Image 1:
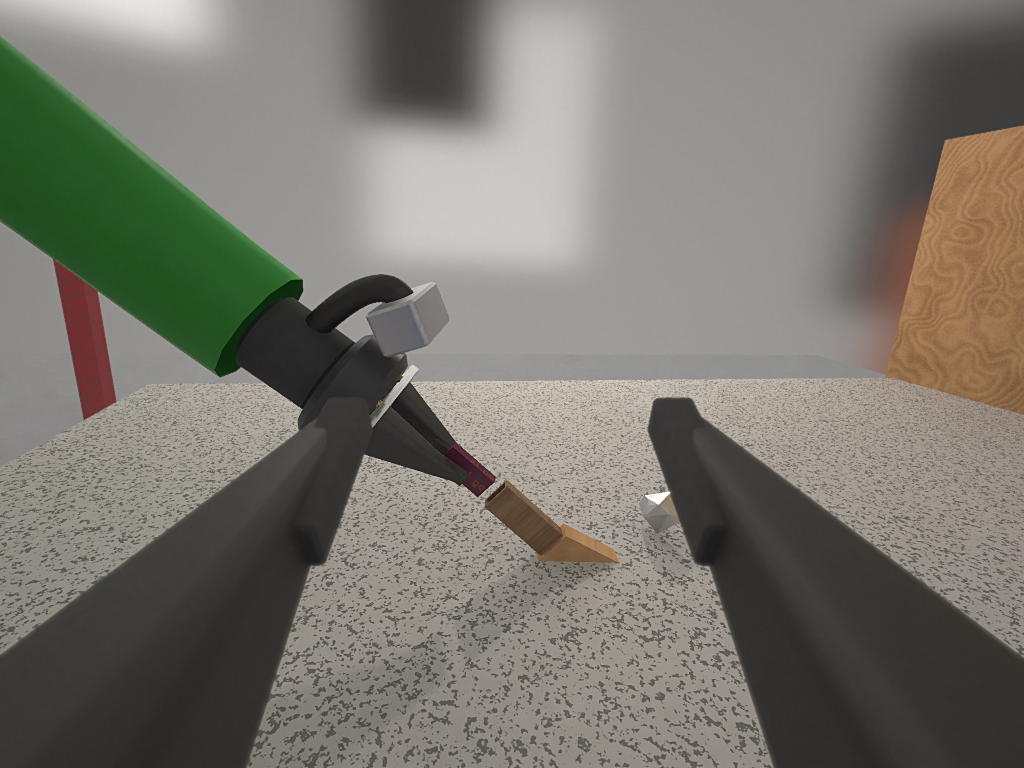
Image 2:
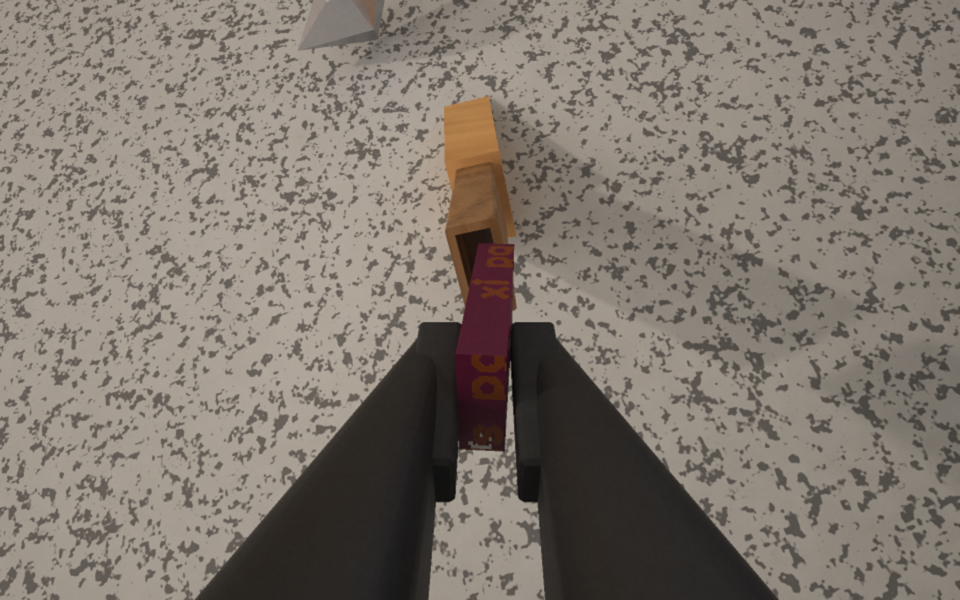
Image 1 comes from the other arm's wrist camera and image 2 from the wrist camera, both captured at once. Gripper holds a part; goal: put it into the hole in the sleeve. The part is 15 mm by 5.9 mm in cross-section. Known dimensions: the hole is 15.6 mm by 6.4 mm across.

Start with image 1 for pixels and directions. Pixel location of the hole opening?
[495, 493]

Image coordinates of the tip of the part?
[487, 487]

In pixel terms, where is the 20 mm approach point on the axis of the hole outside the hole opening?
[471, 471]

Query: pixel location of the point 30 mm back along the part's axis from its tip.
[448, 453]

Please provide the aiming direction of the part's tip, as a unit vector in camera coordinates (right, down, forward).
[0.74, 0.67, 0.11]

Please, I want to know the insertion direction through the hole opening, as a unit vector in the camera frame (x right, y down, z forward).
[0.71, 0.67, 0.21]

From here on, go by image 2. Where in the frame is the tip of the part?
[496, 284]

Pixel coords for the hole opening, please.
[482, 270]

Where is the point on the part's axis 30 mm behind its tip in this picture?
[482, 398]

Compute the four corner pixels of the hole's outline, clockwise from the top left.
[454, 235], [490, 227], [507, 304], [474, 310]

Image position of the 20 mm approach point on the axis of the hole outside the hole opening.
[482, 322]

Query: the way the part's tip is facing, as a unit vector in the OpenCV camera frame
[0.07, -0.51, 0.86]

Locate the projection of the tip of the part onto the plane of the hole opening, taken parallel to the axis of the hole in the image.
[495, 267]

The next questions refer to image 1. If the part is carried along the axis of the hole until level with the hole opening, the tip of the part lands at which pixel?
[495, 495]

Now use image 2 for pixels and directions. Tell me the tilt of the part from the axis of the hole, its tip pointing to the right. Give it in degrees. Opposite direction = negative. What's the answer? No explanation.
+5

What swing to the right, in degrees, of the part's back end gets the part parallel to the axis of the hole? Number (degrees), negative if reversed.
+5

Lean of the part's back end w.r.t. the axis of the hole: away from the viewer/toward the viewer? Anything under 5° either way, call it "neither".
neither

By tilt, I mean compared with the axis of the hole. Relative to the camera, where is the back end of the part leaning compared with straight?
Away from the camera

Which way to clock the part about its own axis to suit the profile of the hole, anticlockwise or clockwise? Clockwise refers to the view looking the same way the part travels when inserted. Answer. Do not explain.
anticlockwise

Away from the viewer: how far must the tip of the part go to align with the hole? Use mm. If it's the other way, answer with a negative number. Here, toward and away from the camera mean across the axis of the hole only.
+0.5
